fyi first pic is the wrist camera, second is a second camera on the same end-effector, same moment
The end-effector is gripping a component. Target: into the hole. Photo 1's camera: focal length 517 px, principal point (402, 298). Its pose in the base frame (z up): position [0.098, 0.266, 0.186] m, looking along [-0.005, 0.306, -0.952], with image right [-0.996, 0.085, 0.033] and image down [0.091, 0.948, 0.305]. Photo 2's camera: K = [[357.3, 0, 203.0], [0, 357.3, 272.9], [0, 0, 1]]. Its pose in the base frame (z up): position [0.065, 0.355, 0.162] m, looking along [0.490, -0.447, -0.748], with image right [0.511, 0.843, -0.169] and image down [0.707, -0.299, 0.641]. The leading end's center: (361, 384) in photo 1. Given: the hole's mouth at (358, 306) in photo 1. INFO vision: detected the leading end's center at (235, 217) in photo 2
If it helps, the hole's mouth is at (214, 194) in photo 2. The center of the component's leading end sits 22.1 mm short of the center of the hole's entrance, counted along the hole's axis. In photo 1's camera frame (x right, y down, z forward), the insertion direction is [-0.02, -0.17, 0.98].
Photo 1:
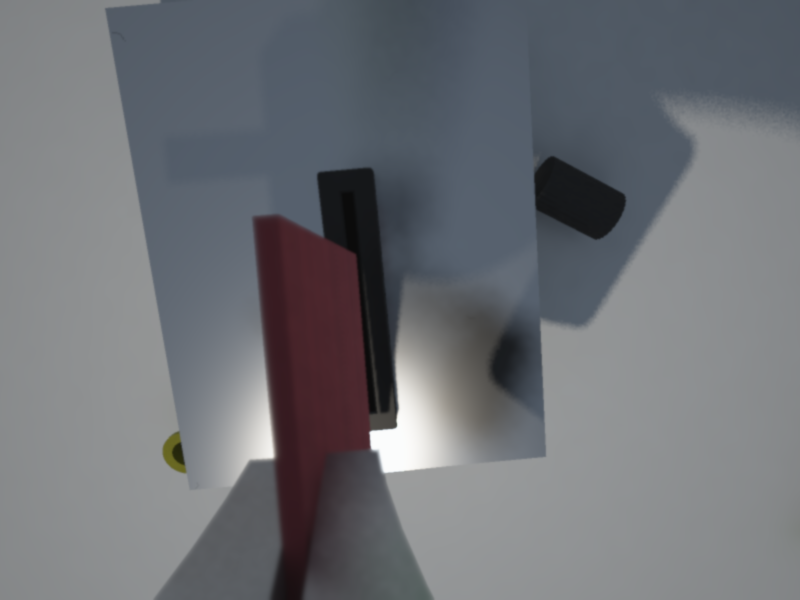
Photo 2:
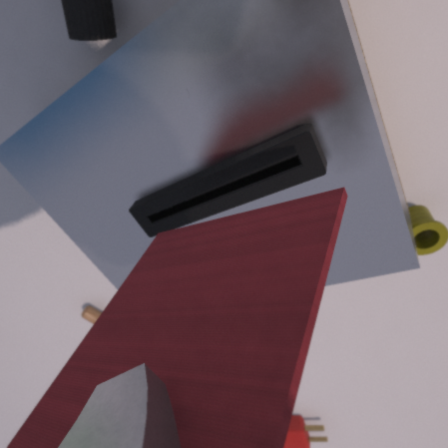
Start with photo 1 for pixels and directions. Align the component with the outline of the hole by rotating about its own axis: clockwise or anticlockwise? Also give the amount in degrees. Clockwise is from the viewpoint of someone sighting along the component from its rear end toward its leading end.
1° anticlockwise
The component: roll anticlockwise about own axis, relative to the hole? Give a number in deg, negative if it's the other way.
-1
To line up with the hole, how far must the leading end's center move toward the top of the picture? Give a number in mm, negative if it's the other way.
15
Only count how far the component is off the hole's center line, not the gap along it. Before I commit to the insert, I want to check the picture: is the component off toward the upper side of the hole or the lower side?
It's off toward the lower side in the picture.
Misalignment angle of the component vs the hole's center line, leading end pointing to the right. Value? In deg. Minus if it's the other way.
2
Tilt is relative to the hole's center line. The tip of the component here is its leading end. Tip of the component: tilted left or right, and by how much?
Right by 2°
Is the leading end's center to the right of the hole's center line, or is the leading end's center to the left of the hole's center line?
right
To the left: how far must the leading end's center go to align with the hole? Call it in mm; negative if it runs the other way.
2
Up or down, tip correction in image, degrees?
Up 8°
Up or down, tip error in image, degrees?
Down 8°
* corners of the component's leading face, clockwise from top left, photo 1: (345, 255), (356, 255), (377, 510), (366, 510)
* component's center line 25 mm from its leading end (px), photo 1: (348, 409)
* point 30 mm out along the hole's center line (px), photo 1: (350, 332)
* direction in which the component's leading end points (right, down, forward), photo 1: [0.01, -0.03, 1.00]
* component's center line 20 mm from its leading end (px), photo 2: (209, 267)
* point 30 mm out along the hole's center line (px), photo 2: (187, 249)
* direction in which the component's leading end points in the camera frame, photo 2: [0.39, -0.71, 0.58]
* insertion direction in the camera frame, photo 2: [0.28, -0.68, 0.68]
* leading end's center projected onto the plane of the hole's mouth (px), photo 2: (250, 179)
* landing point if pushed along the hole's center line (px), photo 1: (365, 357)
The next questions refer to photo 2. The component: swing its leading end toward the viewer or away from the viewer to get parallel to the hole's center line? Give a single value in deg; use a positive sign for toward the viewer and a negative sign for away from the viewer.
-7
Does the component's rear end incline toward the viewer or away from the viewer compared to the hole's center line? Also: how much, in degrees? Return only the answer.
7° away
